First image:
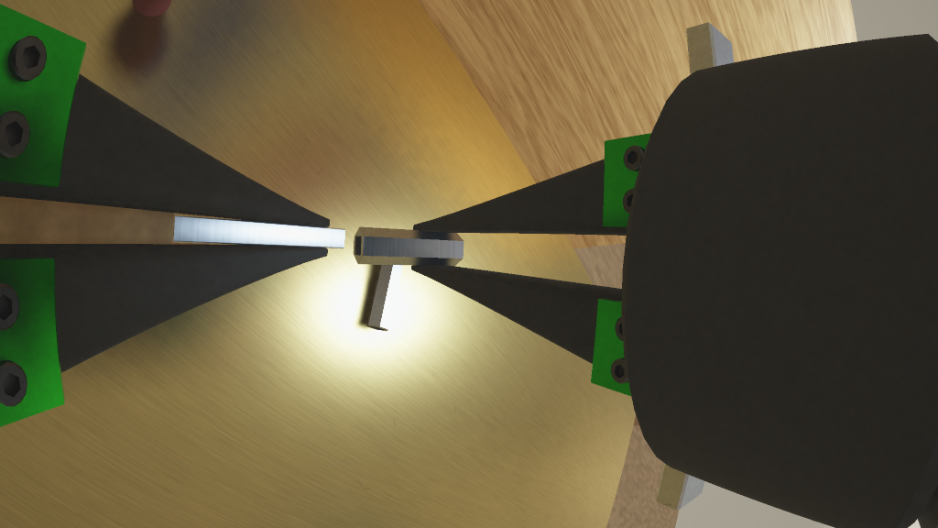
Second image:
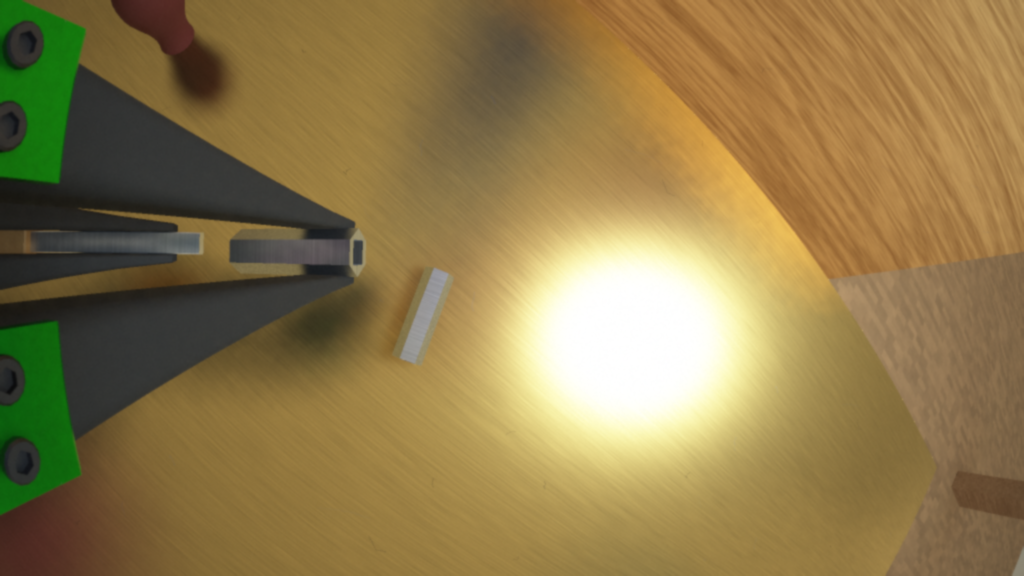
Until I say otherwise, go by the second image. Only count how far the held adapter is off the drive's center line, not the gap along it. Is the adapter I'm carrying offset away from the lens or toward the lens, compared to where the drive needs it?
It's offset away from the lens.

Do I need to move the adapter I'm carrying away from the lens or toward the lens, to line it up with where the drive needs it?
I need to move it toward the lens.

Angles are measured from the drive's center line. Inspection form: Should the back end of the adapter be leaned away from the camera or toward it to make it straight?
The back end should be leaned 30° away from the camera.

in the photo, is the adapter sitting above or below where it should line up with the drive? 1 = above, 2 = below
2

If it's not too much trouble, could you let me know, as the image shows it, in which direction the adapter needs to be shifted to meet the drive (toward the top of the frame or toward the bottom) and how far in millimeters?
Toward the top of the frame, 2.0 mm
